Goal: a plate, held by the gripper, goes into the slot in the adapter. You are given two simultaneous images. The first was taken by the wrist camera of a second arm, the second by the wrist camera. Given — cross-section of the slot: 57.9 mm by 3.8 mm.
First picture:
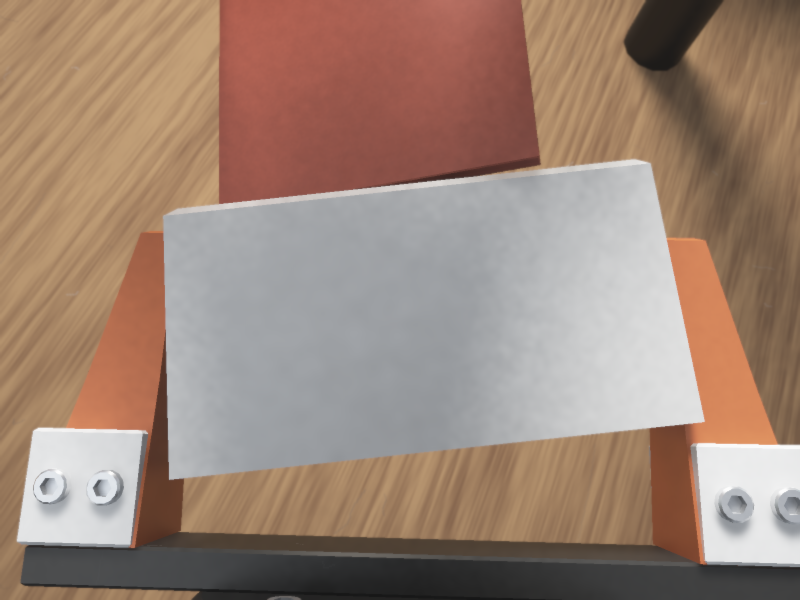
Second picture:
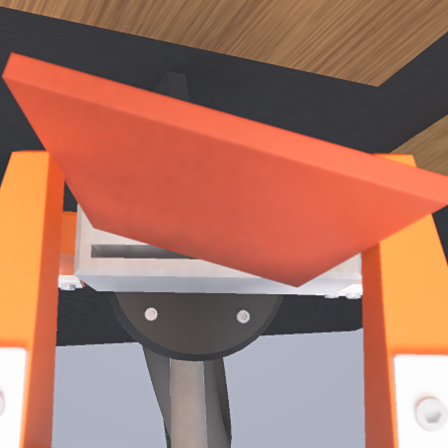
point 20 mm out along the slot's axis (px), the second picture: (196, 238)
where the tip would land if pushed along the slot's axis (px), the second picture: (196, 252)
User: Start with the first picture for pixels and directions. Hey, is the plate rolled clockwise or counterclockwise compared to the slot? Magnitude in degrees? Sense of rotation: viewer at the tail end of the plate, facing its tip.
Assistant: 15 degrees clockwise
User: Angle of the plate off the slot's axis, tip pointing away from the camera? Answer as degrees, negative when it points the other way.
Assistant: 0
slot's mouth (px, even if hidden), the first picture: (371, 198)
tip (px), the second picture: (196, 252)
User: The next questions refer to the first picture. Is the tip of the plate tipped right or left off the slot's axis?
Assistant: left
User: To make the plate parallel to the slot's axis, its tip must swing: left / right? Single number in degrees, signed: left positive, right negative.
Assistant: -2
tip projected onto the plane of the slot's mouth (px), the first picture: (371, 198)
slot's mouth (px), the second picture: (196, 252)
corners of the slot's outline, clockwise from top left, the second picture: (91, 243), (302, 247), (302, 261), (90, 257)
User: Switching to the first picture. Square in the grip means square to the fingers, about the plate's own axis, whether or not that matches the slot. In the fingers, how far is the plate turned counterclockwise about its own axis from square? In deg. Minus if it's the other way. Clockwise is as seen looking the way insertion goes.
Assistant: -15
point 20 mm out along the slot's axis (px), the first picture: (361, 94)
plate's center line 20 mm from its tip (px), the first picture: (365, 86)
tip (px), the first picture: (371, 191)
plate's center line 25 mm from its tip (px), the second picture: (200, 234)
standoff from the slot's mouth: 1 mm
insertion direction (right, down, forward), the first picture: [0.10, 0.97, -0.22]
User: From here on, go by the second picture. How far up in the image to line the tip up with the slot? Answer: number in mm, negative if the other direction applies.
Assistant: 0
